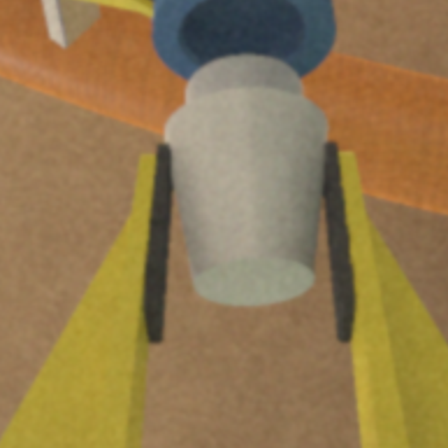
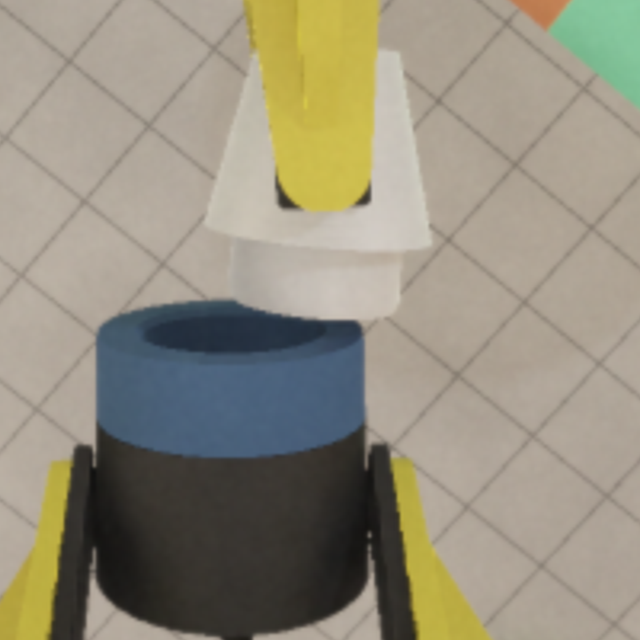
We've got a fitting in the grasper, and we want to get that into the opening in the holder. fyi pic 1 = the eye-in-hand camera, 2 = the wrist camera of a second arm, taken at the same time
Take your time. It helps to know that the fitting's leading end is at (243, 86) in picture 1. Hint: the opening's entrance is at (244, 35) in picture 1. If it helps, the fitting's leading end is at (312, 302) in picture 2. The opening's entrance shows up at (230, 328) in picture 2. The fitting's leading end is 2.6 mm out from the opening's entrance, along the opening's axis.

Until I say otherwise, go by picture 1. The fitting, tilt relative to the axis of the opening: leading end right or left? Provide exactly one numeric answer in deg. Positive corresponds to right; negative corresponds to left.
-1.4
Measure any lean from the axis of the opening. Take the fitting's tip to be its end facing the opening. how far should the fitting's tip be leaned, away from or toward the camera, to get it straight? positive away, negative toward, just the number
+4.8°
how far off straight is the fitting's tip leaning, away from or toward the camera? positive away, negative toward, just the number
-4.8°
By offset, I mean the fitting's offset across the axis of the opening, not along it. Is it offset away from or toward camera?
Away
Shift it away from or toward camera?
Toward
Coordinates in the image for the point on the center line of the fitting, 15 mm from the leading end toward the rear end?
(249, 184)
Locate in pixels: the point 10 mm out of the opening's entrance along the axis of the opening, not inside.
(245, 93)
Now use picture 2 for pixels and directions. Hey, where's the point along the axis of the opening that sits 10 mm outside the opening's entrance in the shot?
(229, 232)
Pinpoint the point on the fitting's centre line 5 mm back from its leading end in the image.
(315, 254)
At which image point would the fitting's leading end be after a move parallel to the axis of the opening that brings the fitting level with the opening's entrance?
(313, 328)
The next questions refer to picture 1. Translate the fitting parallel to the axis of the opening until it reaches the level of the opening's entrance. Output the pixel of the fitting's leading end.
(243, 72)
